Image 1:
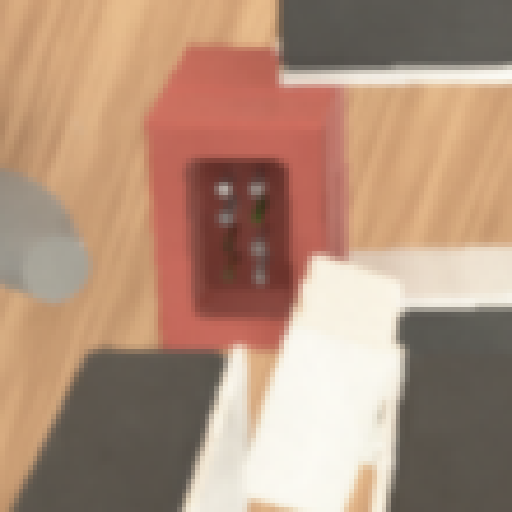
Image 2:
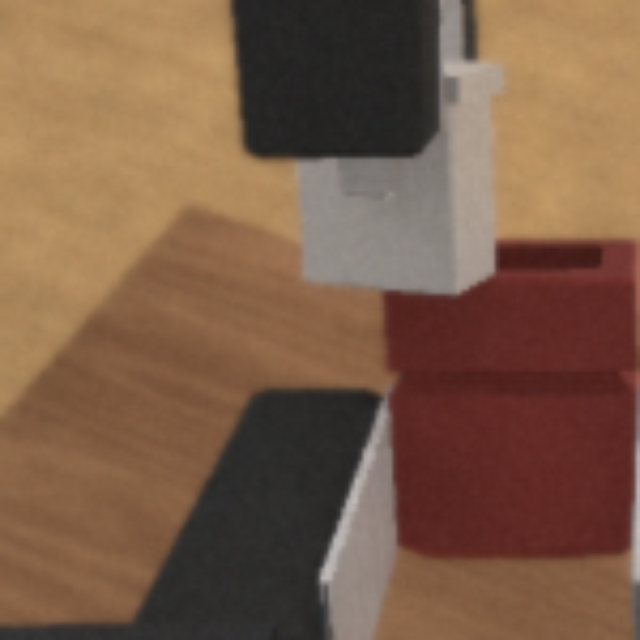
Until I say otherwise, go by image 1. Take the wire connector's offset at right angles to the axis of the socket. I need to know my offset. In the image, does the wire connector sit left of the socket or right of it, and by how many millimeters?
Right of it, 9.3 mm
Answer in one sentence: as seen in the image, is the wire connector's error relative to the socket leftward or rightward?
Its error is rightward.
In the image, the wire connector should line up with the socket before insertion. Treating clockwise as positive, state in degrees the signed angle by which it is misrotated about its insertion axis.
+18°
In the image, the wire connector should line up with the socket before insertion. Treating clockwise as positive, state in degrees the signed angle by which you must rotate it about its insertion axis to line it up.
-18°
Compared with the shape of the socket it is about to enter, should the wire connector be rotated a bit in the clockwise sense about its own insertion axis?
No
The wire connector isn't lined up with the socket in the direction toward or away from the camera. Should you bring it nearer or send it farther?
Nearer
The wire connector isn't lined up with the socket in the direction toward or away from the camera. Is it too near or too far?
Too far
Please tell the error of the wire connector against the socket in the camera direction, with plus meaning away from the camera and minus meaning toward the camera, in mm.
+6.0 mm
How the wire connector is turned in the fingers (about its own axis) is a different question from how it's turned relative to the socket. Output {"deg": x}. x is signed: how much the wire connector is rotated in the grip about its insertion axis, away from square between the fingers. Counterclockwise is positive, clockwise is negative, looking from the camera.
{"deg": -18}
